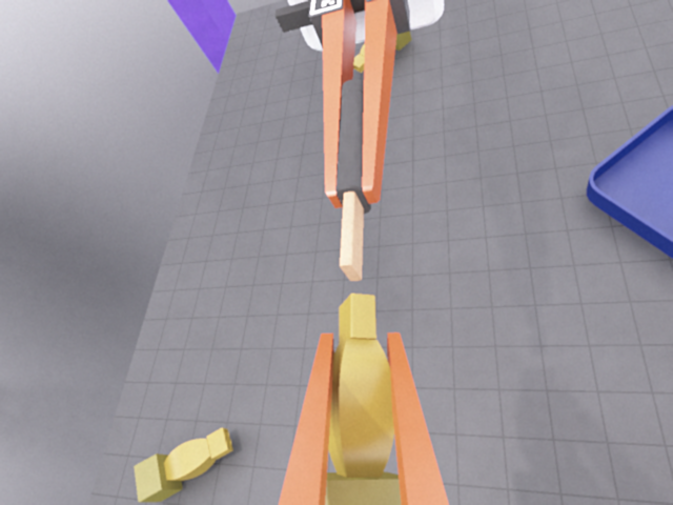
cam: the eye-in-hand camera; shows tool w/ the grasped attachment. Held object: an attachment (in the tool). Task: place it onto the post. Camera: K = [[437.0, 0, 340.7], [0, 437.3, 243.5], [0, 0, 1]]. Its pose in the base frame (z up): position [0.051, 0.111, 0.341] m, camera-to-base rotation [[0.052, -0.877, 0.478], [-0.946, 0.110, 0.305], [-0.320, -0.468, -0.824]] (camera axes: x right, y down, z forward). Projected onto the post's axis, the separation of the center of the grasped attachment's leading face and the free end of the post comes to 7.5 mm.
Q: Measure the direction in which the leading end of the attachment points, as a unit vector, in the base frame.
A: [0.99, 0.02, 0.10]
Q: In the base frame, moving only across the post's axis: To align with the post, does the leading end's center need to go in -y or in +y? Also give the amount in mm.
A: 0 mm
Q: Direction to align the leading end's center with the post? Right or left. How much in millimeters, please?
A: left, 2 mm
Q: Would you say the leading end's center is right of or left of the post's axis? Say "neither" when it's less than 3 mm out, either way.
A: neither
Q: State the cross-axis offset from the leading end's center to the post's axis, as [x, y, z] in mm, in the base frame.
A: [-0.1, -0.2, 7.6]
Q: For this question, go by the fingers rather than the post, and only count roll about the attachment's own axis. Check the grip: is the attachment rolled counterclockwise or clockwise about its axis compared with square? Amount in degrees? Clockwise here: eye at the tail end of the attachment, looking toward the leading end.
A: clockwise, 16°
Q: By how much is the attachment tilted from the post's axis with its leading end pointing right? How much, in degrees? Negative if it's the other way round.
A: -3
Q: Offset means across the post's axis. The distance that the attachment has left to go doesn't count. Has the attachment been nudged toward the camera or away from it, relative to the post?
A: Away from it
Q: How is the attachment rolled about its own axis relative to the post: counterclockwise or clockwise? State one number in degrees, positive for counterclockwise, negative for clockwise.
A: -32
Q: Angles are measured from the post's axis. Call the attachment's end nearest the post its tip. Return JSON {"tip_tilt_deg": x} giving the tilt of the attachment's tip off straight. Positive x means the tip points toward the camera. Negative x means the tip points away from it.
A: {"tip_tilt_deg": 4}
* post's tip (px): [351, 273]
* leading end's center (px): [356, 301]
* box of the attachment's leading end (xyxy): [338, 293, 375, 308]
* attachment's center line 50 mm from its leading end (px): [358, 458]
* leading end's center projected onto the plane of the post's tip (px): [356, 281]
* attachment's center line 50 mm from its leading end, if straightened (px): [350, 458]
